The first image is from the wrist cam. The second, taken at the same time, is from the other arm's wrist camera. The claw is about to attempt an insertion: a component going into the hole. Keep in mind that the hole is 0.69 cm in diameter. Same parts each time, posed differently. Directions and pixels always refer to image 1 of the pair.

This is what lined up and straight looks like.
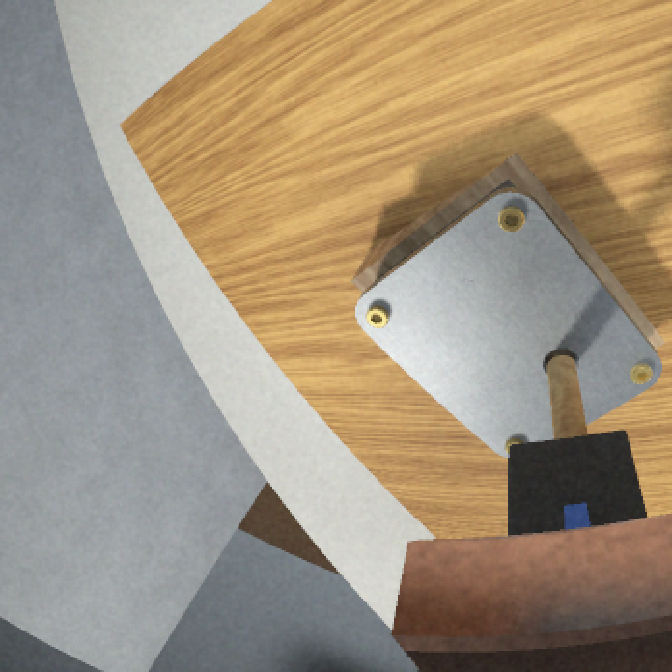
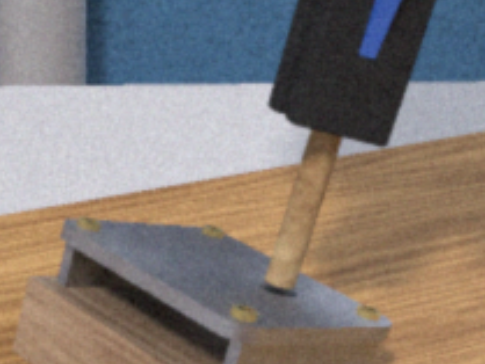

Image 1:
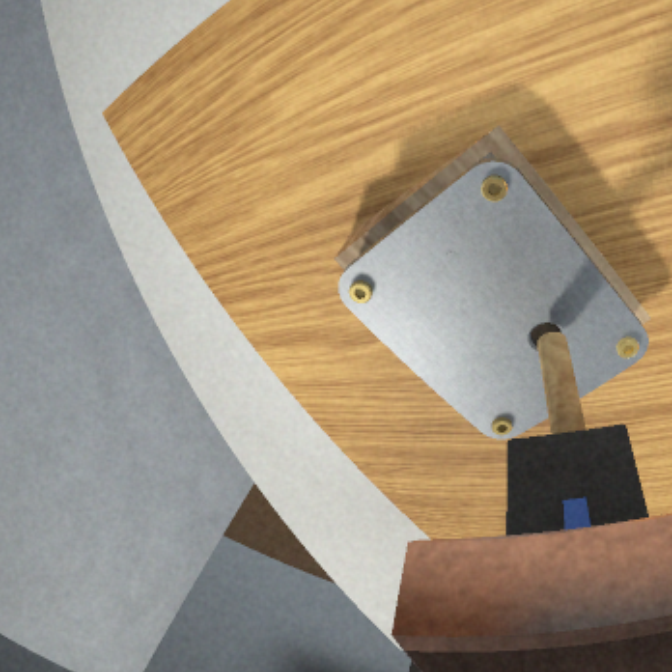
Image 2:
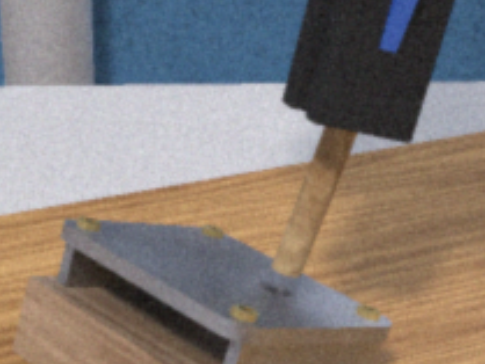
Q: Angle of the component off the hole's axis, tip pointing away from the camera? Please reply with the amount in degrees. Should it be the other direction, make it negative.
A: -10

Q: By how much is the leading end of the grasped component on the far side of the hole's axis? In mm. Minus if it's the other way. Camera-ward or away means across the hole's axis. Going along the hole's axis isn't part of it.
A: -1.1

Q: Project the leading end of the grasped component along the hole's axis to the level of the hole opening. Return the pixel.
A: (550, 332)

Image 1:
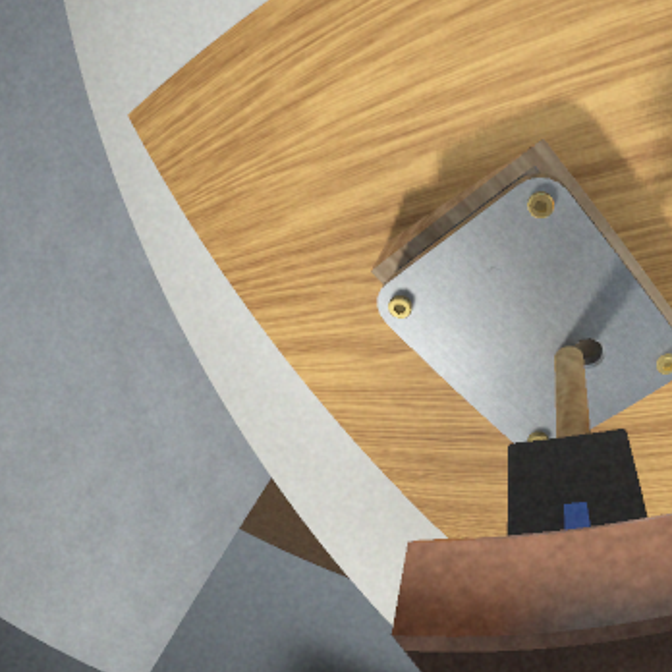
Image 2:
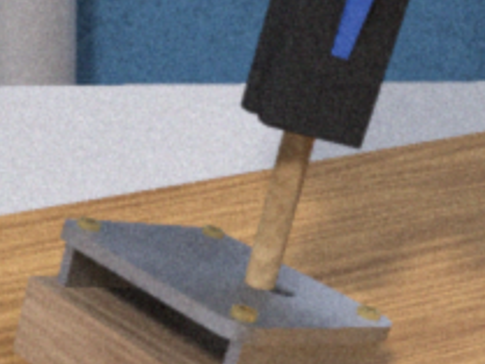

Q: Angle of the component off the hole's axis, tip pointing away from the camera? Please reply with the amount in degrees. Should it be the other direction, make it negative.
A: -3

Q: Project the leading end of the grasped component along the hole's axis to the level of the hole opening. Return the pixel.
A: (568, 356)

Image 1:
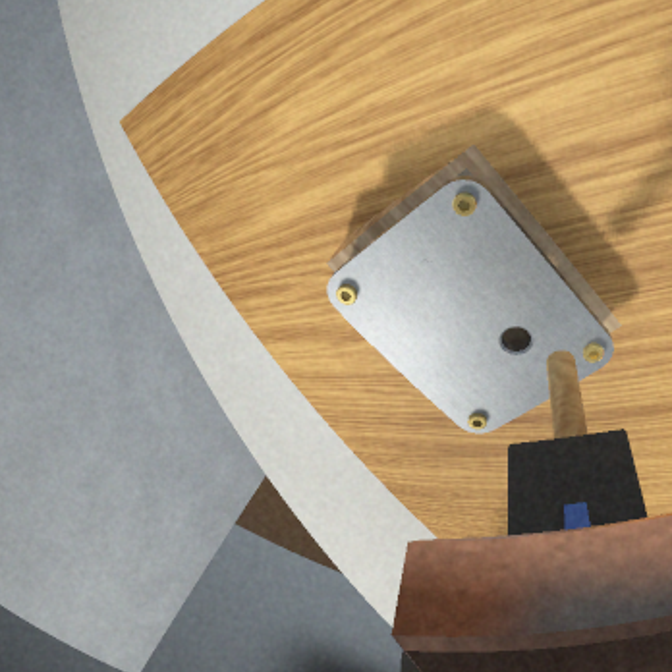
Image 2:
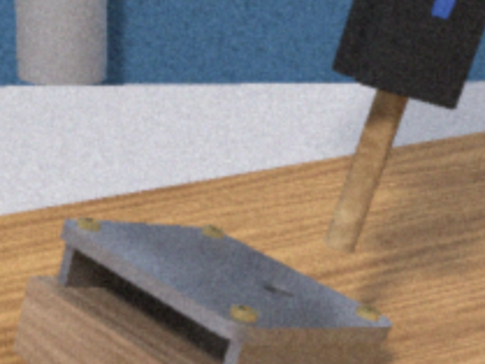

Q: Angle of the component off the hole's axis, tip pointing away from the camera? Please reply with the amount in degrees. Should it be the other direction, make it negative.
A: -2

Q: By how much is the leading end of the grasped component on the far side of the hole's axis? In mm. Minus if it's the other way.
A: -1.0

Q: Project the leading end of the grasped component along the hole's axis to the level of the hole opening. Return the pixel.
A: (557, 334)
